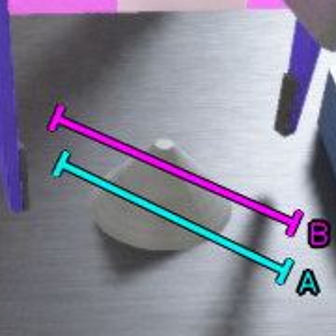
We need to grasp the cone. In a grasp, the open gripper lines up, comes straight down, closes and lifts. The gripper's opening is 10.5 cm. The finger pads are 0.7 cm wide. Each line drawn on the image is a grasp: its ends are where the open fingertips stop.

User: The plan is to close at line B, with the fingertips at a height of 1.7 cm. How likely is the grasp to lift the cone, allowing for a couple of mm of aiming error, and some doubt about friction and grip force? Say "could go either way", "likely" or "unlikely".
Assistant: unlikely
